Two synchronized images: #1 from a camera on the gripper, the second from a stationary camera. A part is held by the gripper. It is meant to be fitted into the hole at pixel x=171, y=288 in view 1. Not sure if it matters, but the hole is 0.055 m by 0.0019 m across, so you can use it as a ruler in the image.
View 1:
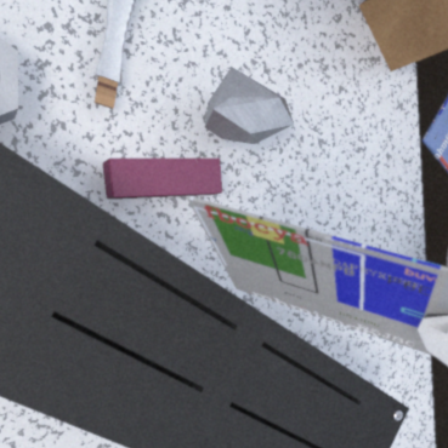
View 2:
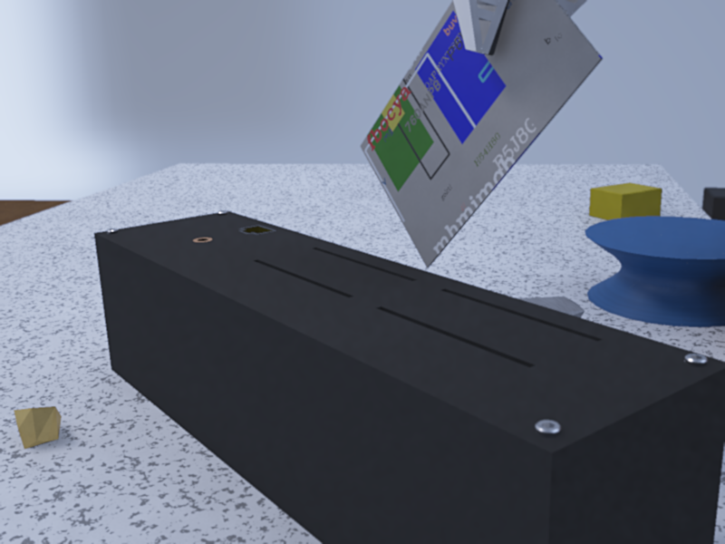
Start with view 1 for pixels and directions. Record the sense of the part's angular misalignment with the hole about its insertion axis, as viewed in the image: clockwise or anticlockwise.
clockwise

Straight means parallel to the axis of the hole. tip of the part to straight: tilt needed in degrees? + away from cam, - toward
+40°

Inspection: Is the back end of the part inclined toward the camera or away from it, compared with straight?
The back end is inclined 40° away from the camera.

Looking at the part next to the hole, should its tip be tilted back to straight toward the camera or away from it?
Its tip should be tilted back away from the camera.

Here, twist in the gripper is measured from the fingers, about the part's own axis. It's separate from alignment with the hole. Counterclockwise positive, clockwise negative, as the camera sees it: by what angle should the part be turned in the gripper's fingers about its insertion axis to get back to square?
-19°

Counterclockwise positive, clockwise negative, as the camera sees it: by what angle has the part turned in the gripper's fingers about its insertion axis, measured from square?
19°

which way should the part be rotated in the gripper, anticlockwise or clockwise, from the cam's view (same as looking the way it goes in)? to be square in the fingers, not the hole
clockwise

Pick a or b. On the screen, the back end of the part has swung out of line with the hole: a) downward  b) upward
a

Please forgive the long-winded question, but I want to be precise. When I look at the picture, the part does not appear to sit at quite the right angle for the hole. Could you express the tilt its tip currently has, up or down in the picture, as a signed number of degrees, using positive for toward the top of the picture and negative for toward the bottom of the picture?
+10°

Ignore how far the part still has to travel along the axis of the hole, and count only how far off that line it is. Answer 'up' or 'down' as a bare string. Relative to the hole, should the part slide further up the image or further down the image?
down

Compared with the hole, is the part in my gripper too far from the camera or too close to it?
It's too far from the camera.
